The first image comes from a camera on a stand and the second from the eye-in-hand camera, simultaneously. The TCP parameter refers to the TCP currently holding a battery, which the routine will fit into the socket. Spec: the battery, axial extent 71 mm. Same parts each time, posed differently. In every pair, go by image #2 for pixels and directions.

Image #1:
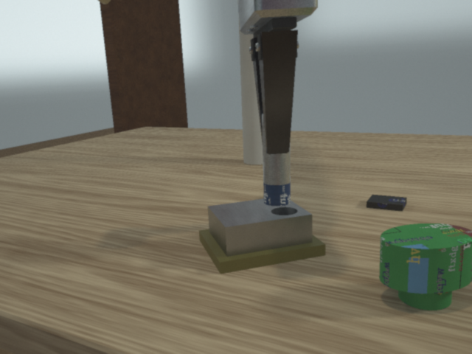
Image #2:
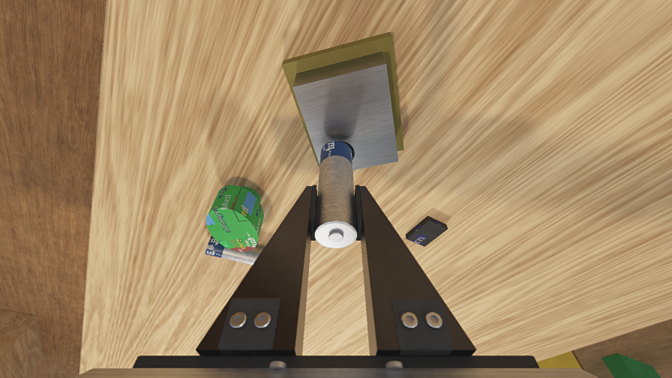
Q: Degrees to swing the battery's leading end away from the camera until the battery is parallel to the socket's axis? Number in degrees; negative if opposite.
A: 1

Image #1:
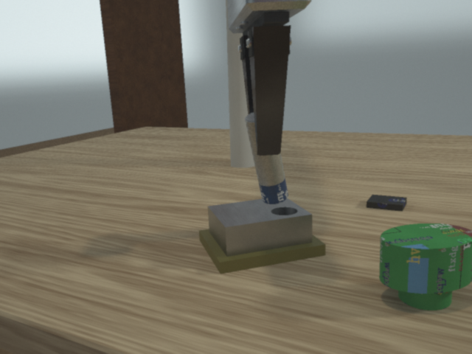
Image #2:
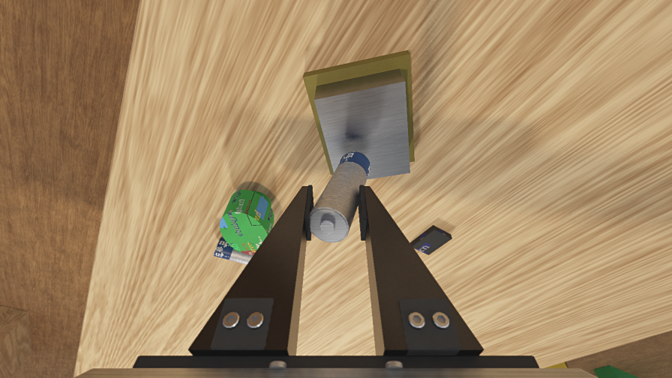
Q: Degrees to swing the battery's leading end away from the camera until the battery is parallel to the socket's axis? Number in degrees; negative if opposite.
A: -12

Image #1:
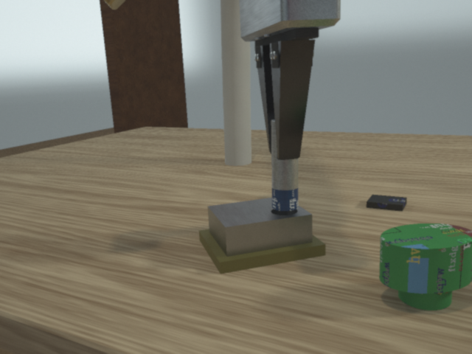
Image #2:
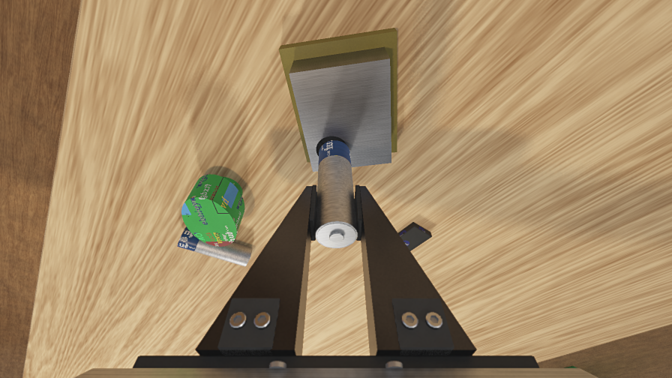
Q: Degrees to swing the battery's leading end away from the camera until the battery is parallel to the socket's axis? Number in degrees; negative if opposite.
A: 1
